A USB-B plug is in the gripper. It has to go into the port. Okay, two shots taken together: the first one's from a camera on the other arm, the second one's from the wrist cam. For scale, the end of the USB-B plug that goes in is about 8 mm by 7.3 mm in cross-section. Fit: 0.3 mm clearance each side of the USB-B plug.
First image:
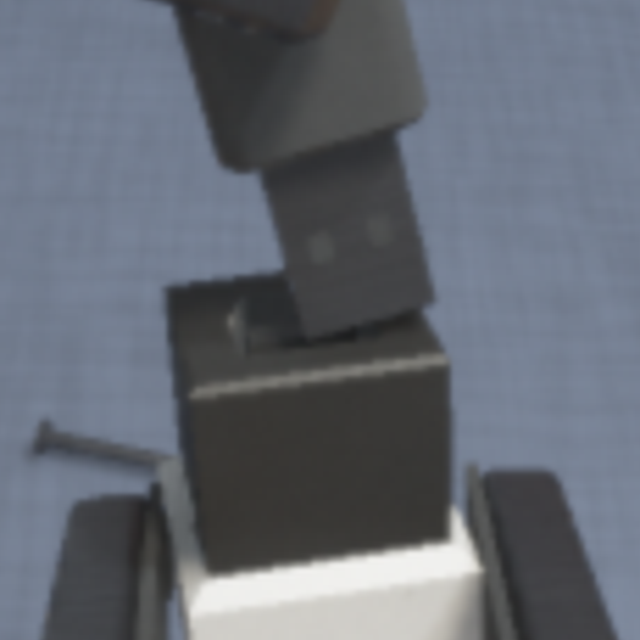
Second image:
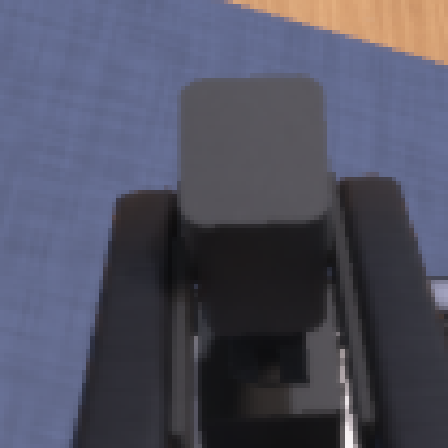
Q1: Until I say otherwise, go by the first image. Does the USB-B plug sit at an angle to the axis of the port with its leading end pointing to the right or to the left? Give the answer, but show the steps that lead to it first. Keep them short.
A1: Leading end at (362, 298)
10 mm back along its center line: (323, 149)
If it were straight, that would be at (355, 143)
The difference has a component of 32.4 px to the left
At about 17.23 px/mm, that's 32.4 / 17.23 = 1.9 mm
Its back end leans asin(1.9 / 10) = 11° that way, so its leading end points to the right
Answer: Right
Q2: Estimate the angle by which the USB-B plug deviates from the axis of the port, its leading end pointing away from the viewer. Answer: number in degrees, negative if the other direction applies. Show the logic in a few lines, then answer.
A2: If it were straight, the USB-B plug would be seen about 64° from end-on
It's seen about 63° from end-on
Its back end leans 64 - 63 = 1° toward the viewer, so its leading end points away from the viewer
Answer: 1
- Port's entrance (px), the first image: (299, 317)
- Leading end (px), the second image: (267, 310)
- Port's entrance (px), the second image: (267, 348)
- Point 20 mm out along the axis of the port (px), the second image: (261, 246)
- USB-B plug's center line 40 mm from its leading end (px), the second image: (253, 151)
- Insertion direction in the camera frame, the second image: [0.05, 0.54, 0.84]
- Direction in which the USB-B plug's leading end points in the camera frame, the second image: [0.05, 0.37, 0.93]
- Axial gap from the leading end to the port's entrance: 0.9 mm
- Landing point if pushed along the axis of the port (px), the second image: (267, 314)
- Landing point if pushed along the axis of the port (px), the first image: (362, 310)
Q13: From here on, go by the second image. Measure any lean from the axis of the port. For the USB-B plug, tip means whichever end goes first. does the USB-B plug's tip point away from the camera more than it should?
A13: yes
